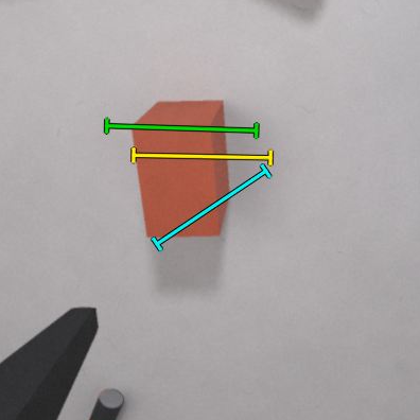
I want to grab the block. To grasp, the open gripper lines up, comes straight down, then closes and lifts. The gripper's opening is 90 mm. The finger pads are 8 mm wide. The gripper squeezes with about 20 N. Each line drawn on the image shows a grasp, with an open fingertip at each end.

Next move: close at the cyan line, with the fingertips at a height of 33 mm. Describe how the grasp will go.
It slips out as the fingers close.
